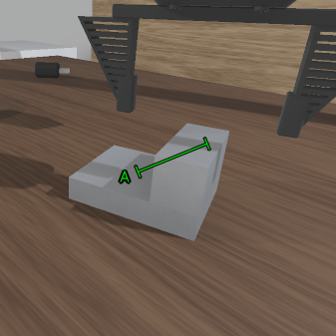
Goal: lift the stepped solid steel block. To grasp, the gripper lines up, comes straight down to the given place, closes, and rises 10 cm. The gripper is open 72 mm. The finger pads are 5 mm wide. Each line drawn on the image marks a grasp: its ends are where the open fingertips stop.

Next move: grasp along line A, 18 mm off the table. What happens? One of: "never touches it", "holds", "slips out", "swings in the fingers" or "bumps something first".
slips out
